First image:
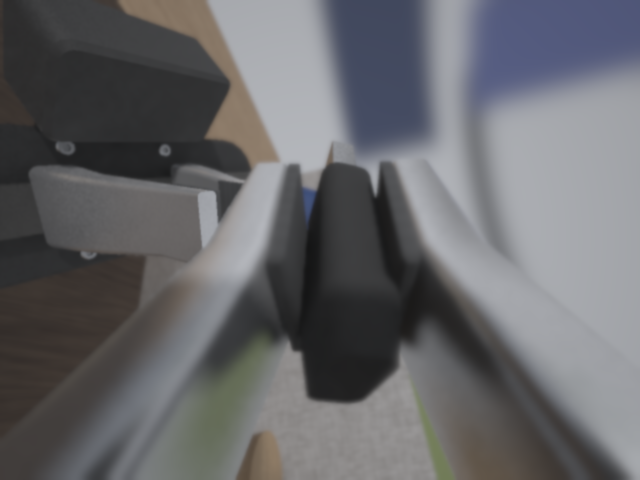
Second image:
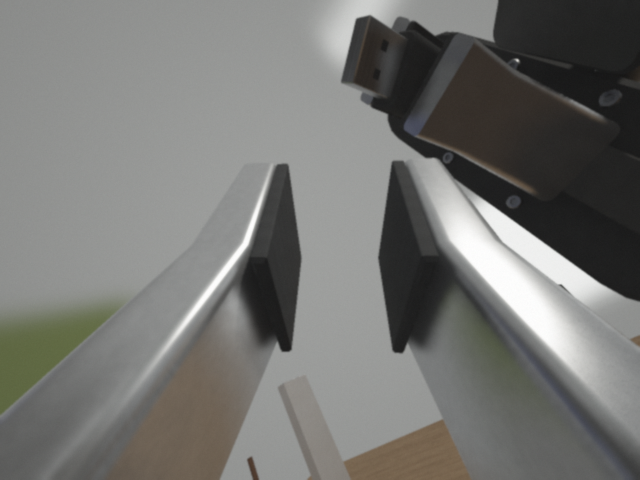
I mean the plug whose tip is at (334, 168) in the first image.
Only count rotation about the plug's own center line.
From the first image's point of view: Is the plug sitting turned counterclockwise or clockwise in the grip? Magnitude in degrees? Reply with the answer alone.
clockwise, 16°
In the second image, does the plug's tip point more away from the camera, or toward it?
toward
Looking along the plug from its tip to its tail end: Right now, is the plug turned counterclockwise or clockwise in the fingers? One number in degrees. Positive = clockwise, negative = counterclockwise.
-16
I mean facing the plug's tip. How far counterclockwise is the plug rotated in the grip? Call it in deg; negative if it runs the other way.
16
